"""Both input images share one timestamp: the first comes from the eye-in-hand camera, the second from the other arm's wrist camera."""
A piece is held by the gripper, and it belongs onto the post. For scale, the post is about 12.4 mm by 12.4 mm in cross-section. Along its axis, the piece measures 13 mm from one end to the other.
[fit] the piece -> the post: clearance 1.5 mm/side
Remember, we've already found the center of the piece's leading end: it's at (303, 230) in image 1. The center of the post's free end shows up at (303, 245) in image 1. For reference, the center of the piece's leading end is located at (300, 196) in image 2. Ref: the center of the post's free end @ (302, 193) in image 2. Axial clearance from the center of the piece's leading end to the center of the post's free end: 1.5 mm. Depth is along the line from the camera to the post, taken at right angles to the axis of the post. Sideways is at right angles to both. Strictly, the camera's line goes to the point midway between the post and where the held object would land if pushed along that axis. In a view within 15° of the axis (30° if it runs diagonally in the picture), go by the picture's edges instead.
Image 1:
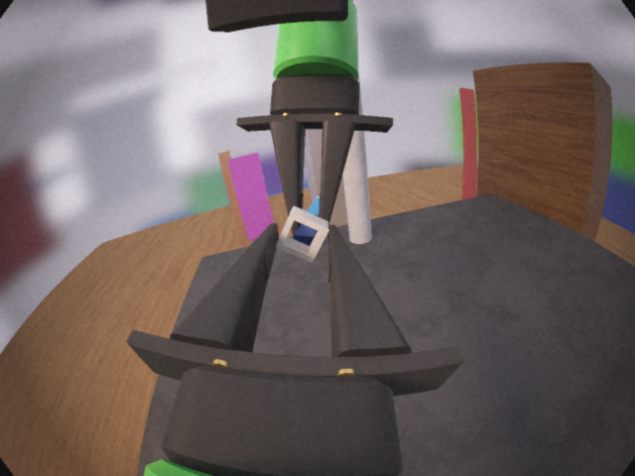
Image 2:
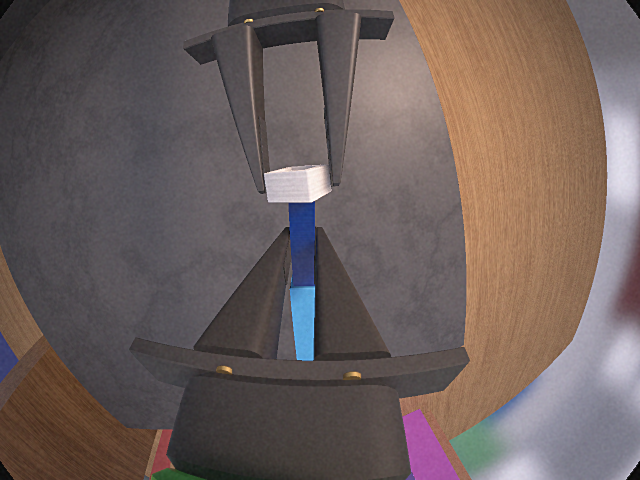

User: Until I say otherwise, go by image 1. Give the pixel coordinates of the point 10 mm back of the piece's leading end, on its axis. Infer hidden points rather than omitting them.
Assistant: (302, 236)

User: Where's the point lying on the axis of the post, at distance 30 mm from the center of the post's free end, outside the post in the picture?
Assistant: (294, 267)

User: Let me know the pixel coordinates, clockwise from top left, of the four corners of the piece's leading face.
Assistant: (293, 205), (328, 221), (312, 253), (279, 238)

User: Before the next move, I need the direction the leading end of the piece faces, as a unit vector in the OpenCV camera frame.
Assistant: [0.01, -0.37, 0.93]

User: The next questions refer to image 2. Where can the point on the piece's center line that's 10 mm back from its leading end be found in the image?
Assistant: (298, 174)

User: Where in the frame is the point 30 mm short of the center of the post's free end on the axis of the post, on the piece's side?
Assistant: (300, 132)

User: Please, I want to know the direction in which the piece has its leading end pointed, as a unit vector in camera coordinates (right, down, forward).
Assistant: [0.09, 0.92, 0.38]

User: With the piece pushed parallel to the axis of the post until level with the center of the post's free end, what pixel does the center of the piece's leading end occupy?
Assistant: (300, 199)

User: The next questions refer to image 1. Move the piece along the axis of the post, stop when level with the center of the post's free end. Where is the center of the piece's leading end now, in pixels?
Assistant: (303, 229)

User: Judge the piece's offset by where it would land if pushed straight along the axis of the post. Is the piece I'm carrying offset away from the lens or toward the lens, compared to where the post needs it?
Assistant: It's offset toward the lens.

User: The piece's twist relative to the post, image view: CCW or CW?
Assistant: CW

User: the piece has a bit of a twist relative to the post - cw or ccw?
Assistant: cw

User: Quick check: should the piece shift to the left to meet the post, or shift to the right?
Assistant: It should shift to the right.

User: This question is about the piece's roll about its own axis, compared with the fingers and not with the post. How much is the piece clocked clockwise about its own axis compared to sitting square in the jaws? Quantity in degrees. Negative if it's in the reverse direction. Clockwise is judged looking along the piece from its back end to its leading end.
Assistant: +24

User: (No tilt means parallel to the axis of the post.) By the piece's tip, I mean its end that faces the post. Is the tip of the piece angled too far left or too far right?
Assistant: Too far left

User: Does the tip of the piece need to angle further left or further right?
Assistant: Further right
